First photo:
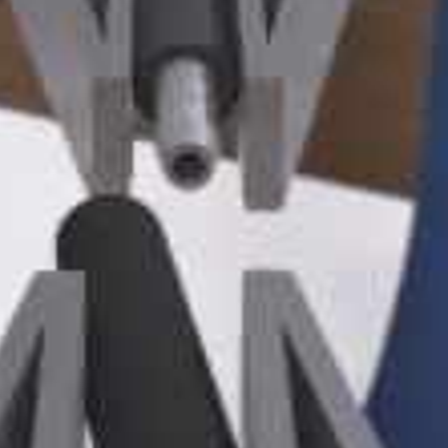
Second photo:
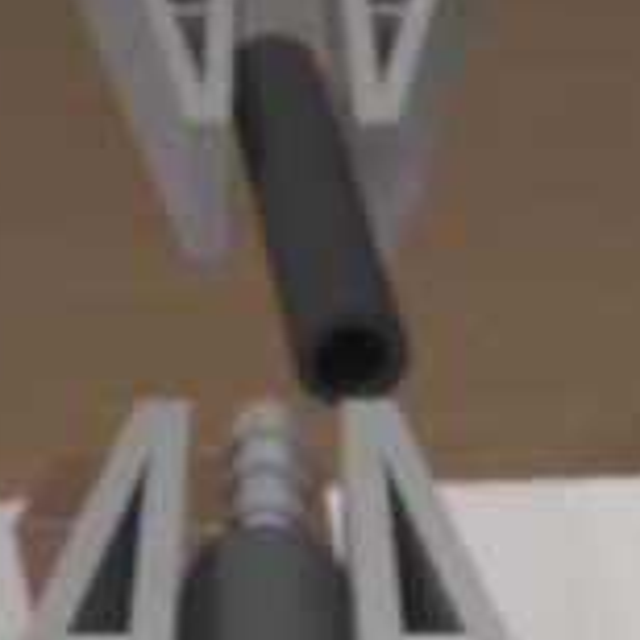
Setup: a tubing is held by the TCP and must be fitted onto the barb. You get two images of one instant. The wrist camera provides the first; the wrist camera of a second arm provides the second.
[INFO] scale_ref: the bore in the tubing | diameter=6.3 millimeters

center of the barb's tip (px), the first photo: (188, 166)
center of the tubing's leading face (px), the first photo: (109, 245)
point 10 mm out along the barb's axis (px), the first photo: (190, 216)
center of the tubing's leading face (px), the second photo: (353, 361)
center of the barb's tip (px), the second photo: (265, 428)
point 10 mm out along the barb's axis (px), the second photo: (265, 357)
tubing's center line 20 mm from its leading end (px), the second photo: (315, 228)
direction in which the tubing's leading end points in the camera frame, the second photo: [0.12, 0.40, -0.91]
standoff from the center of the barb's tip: 12.1 mm
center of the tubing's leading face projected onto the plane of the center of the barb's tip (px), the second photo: (359, 447)
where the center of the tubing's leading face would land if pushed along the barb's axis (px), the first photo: (112, 183)
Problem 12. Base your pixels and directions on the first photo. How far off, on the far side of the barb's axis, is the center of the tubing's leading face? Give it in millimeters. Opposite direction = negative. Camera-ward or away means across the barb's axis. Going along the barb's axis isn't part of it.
1.6
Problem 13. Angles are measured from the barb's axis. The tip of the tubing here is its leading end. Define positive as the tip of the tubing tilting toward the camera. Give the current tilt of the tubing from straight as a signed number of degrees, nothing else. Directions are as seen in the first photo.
-4
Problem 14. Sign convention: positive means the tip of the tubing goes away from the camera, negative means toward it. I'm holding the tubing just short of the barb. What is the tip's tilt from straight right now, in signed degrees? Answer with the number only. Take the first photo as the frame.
4
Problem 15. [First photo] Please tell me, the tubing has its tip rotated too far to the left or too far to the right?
Too far to the left.
